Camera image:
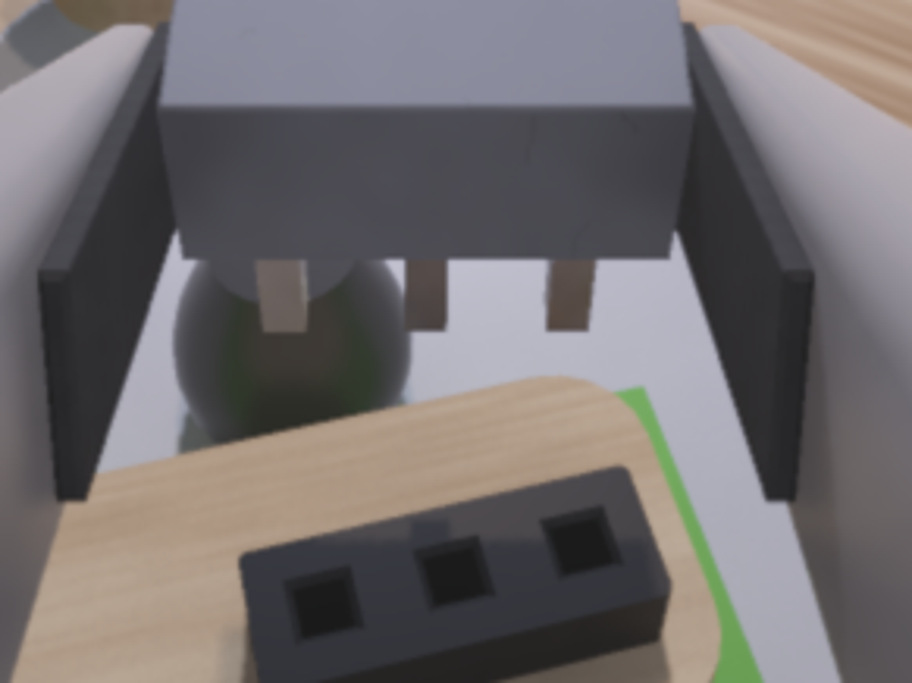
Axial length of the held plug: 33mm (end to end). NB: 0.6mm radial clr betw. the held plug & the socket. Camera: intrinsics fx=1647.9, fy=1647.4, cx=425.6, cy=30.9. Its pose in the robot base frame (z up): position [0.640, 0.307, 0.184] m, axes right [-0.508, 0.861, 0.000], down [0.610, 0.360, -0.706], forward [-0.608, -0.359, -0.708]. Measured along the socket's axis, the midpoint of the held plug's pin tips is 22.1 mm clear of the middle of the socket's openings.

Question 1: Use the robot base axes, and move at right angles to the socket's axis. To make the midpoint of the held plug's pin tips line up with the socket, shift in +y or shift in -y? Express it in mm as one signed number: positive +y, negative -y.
8.5
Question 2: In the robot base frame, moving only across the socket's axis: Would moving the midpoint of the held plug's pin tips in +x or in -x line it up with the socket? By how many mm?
+x, 9.4 mm
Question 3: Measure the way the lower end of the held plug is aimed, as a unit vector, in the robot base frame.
[0.00, 0.00, -1.00]
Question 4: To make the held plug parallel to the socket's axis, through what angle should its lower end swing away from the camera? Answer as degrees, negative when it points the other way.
0
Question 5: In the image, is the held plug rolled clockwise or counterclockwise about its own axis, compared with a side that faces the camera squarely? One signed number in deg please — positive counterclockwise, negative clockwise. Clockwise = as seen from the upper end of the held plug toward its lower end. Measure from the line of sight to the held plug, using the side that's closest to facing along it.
0
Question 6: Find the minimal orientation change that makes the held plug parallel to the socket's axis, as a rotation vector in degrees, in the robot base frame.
[0, 0, 0]
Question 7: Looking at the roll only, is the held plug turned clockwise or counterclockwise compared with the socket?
Clockwise
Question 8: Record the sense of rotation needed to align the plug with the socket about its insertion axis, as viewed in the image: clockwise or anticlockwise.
anticlockwise
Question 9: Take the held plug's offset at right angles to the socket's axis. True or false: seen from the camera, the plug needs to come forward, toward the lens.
True
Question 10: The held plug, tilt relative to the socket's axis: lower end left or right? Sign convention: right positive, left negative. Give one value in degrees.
0
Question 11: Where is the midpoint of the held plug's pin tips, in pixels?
[426, 315]
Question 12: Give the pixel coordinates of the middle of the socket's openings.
[454, 573]
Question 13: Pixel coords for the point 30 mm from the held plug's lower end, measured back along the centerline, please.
[426, 74]
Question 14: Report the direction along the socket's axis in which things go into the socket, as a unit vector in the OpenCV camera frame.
[0.00, 0.71, 0.71]
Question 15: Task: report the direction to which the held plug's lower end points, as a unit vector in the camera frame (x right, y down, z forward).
[0.00, 0.71, 0.71]
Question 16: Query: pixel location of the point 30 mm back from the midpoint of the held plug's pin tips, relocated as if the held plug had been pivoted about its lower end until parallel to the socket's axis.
[426, 74]
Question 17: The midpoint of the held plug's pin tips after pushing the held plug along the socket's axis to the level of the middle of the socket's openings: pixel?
[426, 450]
